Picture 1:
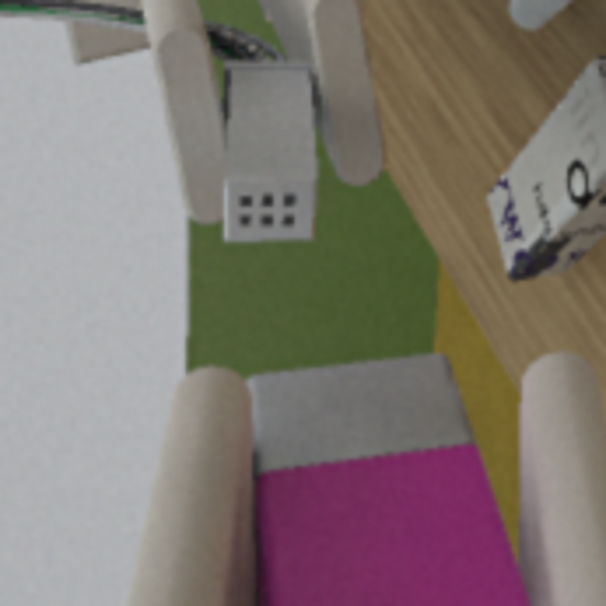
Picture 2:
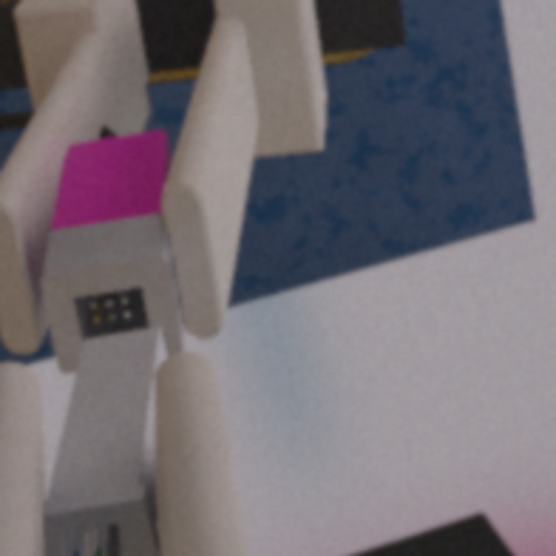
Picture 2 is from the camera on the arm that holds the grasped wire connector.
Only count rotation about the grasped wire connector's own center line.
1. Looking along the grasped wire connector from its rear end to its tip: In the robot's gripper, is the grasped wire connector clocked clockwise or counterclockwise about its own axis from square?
Counterclockwise
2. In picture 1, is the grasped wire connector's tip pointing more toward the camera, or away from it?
Toward
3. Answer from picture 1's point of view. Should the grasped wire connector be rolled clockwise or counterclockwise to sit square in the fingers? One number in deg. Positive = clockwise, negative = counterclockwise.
-11.8
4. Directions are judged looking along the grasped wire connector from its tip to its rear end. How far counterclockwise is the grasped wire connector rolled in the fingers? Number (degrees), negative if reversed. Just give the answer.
-11.8
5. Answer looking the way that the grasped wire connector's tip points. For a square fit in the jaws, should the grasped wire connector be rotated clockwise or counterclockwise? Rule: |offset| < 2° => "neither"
Clockwise
